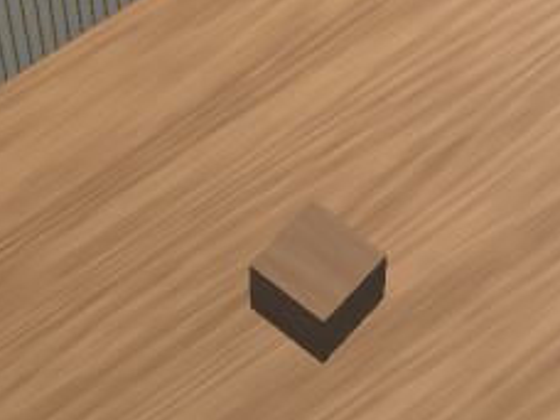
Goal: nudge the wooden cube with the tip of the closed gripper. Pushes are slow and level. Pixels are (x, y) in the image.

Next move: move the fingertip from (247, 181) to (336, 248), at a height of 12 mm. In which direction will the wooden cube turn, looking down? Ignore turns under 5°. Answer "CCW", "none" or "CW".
CW
